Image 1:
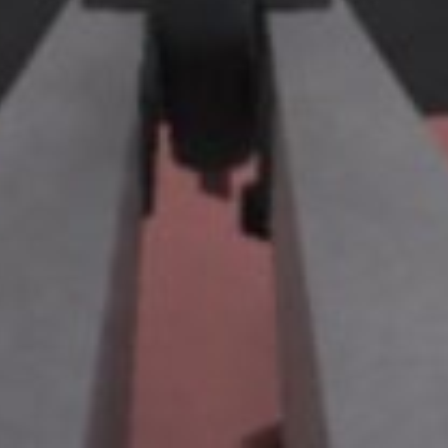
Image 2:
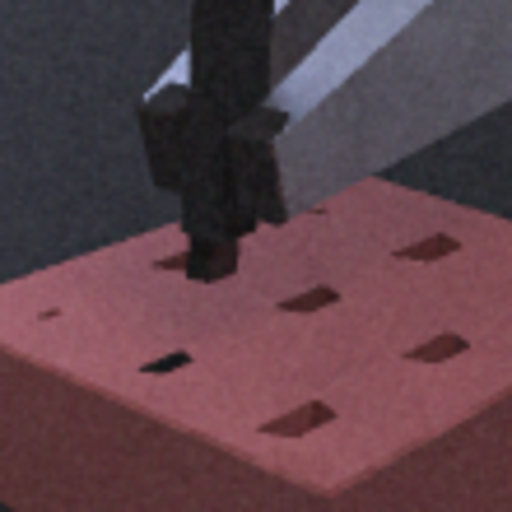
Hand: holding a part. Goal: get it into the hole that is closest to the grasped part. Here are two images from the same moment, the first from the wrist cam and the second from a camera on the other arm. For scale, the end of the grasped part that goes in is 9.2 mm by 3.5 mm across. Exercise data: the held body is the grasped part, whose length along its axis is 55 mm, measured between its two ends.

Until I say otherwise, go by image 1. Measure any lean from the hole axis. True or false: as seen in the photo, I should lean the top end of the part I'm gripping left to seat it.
False
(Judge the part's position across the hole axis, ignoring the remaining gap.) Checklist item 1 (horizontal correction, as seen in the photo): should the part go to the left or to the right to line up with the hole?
Right
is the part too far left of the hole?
yes
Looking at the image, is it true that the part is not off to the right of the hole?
Yes
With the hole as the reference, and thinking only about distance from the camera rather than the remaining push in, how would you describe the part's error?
Closer to the camera than the target
